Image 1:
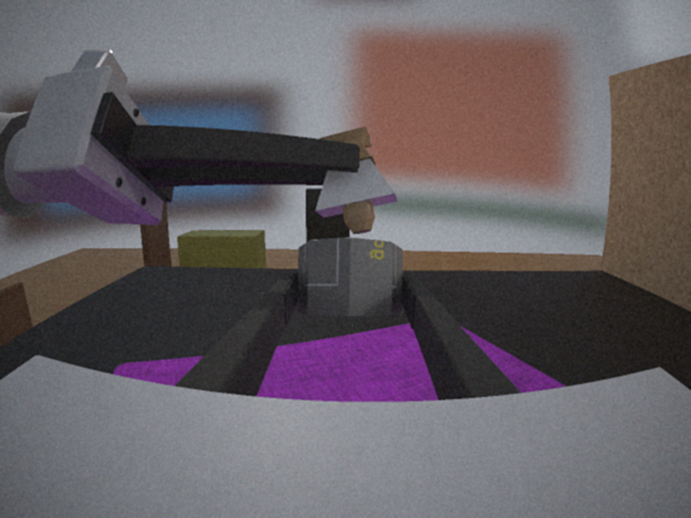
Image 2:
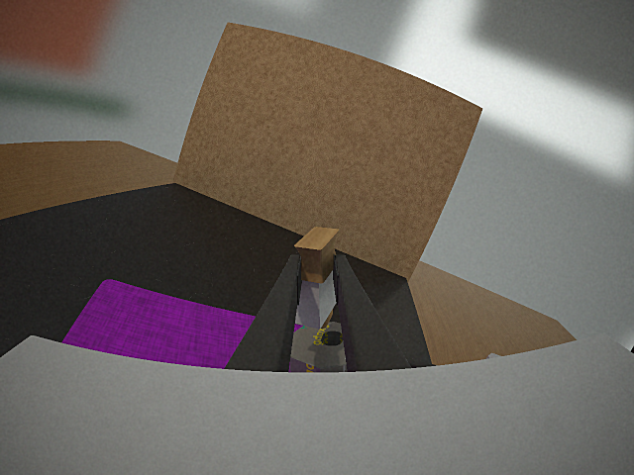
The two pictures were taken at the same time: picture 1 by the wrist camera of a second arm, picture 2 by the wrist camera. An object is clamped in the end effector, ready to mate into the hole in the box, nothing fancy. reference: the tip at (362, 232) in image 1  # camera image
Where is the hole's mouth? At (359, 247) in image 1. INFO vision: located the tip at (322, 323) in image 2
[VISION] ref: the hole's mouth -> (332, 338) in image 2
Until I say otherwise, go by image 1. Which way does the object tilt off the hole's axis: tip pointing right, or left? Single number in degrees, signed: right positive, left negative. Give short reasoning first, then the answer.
Tip at (362, 232)
50 mm back along its center line: (346, 146)
If it were straight, that would be at (362, 144)
The difference has a component of 16.0 px left
At about 1.8 px/mm, that's 16.0 / 1.8 = 8.9 mm
Its back end leans asin(8.9 / 50) = 10° that way, so its tip points right
Answer: 10
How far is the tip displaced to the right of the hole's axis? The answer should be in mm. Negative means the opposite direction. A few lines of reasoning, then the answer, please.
Tip at (362, 232), hole at (359, 247)
Gap along the axis ≈ 8.9 mm
Pushed straight in, it lands at (361, 249)
Its miss has a component of 2.2 px right
Scale that way ≈ 1.99 px/mm
Offset = 2.2 / 1.99 = 1.1 mm
Answer: 1.1
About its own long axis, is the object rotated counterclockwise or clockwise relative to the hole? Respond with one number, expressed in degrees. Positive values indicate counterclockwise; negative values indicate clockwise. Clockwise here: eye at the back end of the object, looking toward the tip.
-12
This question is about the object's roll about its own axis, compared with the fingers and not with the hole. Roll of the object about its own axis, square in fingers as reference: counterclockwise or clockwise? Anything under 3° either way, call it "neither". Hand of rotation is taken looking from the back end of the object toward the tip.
Clockwise
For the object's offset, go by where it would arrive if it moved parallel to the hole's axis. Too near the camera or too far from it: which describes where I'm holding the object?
Too far from it.
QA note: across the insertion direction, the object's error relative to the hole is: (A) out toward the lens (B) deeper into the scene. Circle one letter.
B
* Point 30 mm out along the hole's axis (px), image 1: (360, 189)
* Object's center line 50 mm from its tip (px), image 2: (318, 247)
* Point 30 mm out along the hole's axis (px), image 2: (333, 292)
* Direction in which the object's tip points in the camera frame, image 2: [0.05, 0.92, 0.39]
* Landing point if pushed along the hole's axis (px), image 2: (322, 336)
